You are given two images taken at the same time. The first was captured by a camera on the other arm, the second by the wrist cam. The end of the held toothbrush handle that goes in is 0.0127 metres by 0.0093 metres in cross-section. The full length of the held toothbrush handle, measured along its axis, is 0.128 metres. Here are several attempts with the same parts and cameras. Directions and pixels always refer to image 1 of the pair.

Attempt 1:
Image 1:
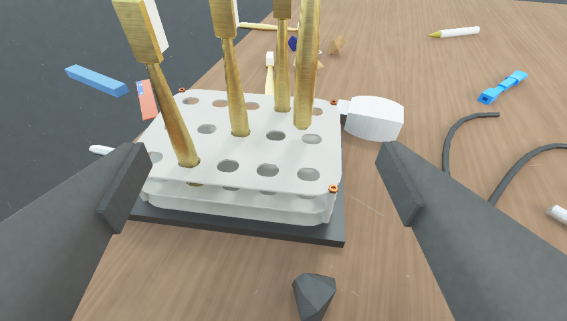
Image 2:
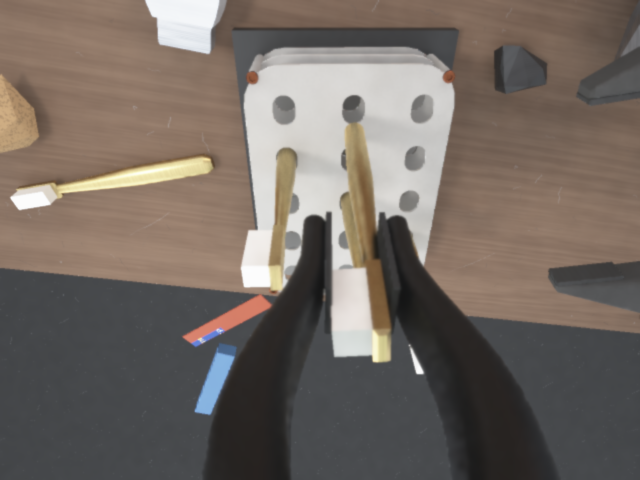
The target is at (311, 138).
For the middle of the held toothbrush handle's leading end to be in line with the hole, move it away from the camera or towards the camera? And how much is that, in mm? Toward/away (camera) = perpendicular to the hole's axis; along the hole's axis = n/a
0 mm
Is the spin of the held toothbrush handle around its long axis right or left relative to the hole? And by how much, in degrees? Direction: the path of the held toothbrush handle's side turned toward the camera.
5° right
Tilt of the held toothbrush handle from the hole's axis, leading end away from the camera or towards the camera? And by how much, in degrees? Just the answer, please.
2° towards
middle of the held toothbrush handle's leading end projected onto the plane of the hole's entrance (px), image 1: (301, 137)
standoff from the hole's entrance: 9 mm

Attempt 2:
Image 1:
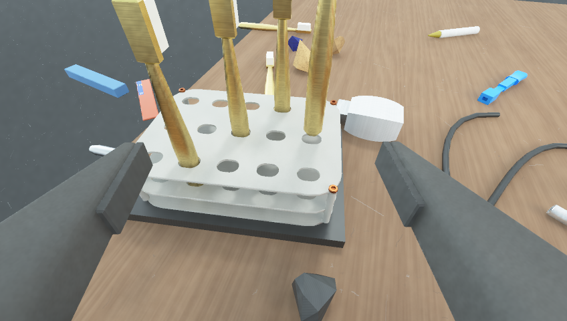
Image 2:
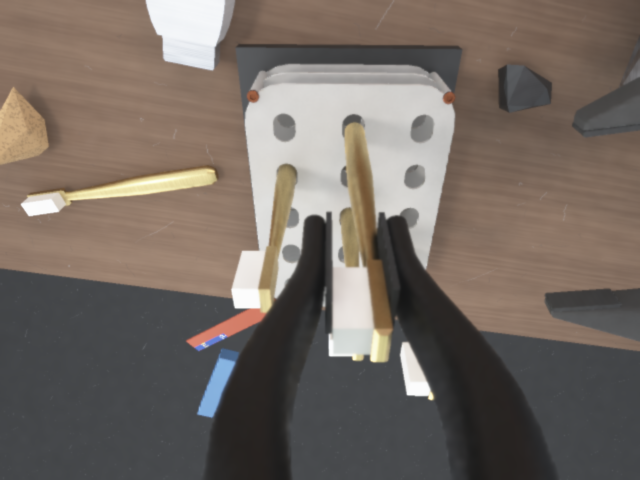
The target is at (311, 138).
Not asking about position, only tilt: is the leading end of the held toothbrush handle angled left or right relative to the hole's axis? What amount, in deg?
0°
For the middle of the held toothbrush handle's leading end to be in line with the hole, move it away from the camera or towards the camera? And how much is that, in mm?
0 mm
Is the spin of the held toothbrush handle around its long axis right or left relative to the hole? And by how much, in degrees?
0°
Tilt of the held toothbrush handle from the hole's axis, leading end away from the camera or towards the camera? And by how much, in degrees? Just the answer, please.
0°
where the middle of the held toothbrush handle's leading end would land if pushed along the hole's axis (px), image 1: (311, 138)
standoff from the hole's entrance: 5 mm

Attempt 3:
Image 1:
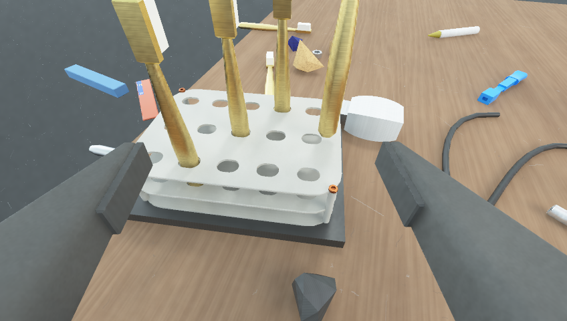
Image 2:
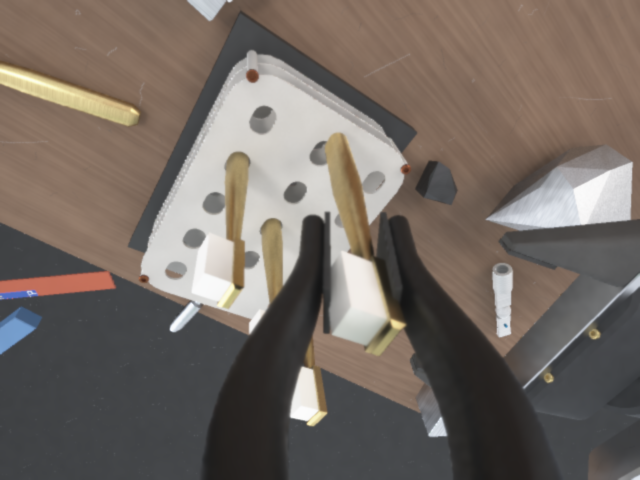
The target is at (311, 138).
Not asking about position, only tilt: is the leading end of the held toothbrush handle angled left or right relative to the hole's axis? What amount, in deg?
1° left
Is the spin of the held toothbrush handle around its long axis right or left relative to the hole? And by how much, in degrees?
6° right
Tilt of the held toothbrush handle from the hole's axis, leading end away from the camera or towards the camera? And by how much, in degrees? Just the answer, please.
6° towards
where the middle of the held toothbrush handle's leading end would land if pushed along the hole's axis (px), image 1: (325, 140)
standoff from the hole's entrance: 5 mm

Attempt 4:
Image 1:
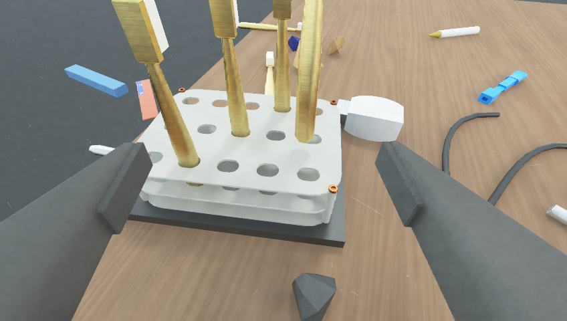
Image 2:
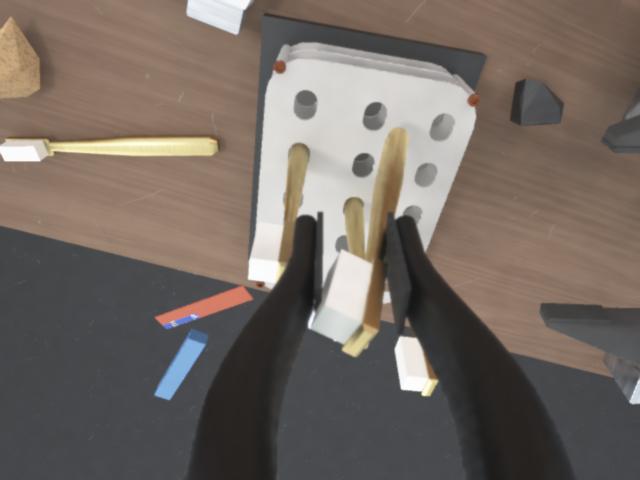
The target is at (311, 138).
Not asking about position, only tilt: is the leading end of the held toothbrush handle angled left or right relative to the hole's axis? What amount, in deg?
1° right
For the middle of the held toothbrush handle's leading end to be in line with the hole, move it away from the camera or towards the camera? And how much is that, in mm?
11 mm away
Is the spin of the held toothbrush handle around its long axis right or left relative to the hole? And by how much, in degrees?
15° left
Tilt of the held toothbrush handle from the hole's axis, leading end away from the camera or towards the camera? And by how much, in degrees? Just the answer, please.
12° towards
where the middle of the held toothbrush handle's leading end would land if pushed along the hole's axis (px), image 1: (303, 149)
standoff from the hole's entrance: 7 mm

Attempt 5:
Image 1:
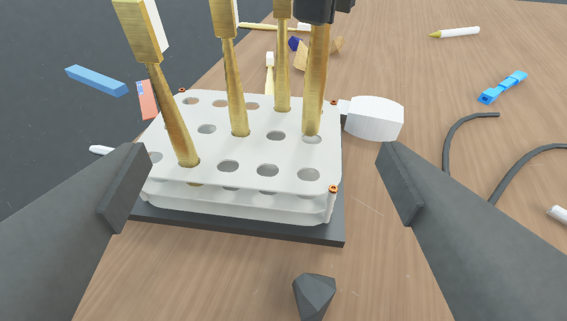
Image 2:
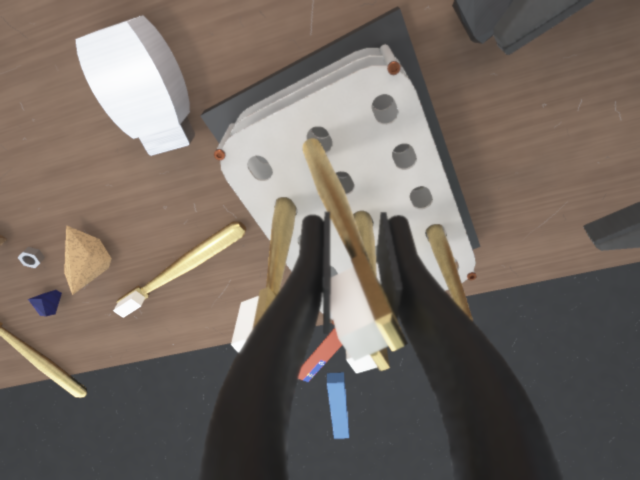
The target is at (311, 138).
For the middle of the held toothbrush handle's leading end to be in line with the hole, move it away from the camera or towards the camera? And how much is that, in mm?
5 mm towards
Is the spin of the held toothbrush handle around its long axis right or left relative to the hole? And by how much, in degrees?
1° left
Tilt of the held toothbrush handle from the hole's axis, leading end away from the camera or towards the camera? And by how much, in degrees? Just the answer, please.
11° away
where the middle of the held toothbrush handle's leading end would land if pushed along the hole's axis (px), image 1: (309, 134)
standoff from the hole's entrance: 1 mm

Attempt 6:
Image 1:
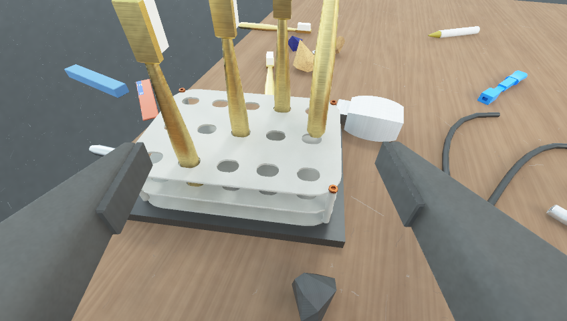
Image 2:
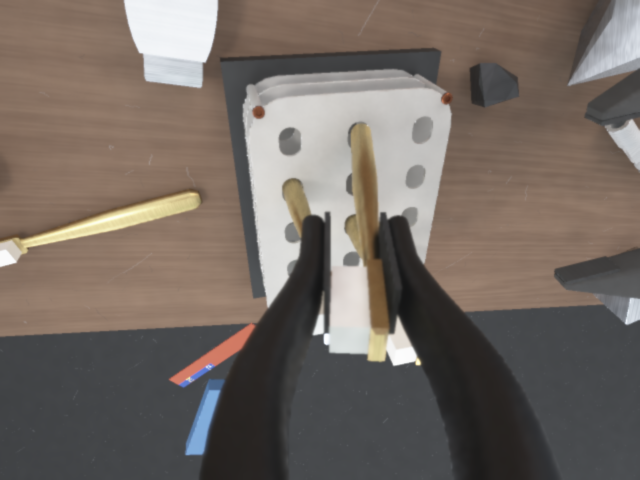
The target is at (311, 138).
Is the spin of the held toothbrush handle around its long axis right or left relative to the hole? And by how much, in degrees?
0°
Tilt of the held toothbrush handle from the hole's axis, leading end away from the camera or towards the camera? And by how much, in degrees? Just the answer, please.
16° towards
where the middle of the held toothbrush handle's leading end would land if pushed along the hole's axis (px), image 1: (315, 139)
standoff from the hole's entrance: 3 mm
